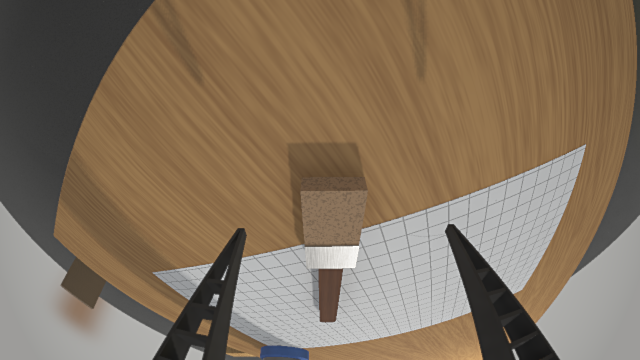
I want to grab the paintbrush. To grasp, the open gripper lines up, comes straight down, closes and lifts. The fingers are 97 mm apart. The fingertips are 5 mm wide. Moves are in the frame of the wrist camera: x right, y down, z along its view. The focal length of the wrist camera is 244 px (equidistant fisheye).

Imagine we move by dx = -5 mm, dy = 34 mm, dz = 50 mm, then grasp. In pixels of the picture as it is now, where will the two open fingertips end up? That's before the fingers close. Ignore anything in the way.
(263, 264) and (402, 262)

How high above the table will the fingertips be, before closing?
16 mm

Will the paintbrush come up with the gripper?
No.
